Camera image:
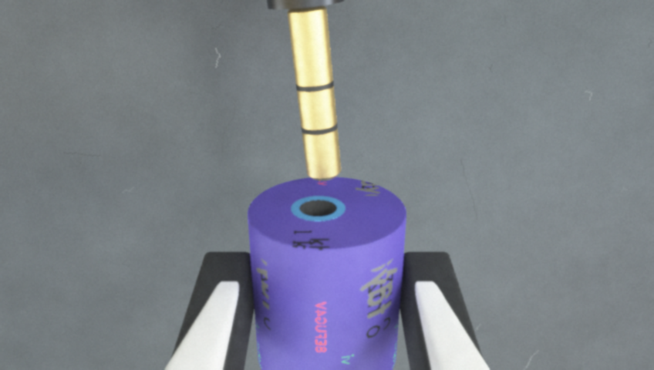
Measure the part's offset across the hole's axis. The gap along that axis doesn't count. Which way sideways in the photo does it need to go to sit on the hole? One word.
left
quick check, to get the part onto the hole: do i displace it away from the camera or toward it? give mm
toward the camera, 2.4 mm
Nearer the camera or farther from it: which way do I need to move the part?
Nearer the camera.
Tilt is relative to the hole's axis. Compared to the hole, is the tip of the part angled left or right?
Right.
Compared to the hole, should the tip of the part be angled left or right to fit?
Left.
